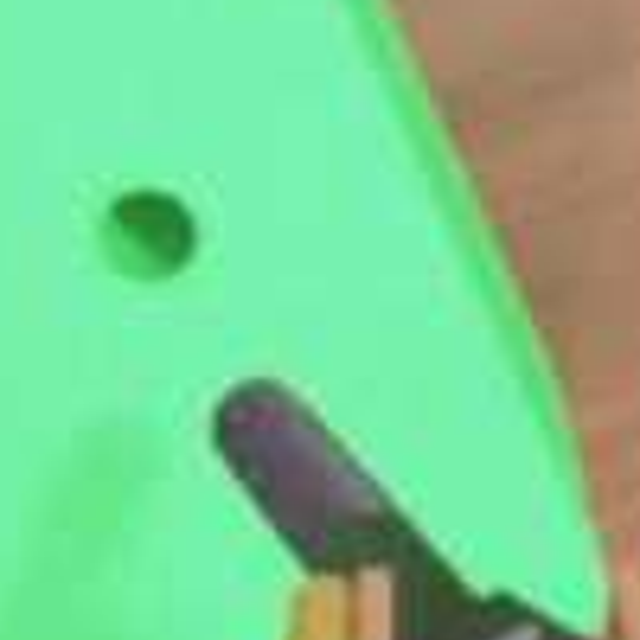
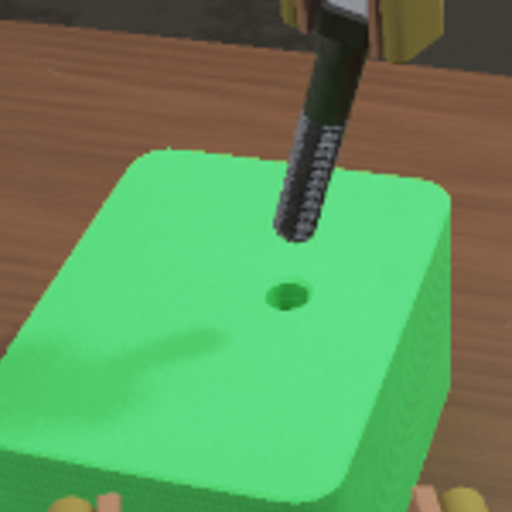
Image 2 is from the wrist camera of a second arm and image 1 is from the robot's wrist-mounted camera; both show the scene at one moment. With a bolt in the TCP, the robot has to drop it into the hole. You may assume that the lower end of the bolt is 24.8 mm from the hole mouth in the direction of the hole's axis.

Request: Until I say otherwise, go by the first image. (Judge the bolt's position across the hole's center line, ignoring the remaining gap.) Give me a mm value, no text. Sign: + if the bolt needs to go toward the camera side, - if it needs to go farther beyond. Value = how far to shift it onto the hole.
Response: 4.8
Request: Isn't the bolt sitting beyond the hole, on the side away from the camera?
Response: Yes
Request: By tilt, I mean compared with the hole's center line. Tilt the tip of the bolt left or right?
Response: Right
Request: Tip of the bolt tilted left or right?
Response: Left
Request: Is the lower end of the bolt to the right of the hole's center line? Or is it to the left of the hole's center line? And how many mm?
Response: right, 12.3 mm
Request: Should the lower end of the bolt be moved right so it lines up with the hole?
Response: no
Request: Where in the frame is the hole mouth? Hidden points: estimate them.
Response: (146, 239)
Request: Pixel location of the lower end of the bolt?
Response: (256, 422)
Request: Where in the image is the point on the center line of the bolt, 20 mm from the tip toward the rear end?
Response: (333, 516)
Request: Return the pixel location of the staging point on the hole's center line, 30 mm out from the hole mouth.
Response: (104, 347)
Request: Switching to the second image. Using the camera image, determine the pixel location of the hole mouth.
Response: (287, 292)
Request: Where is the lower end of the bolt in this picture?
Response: (294, 227)
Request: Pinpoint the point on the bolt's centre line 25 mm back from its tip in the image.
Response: (321, 128)
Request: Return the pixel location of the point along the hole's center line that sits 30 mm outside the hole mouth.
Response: (276, 162)
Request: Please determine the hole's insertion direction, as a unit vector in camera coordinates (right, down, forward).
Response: [0.04, 0.82, 0.57]
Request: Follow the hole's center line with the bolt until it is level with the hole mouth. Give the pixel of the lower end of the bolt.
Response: (302, 335)
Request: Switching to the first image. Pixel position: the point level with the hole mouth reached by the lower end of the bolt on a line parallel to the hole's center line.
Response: (271, 324)
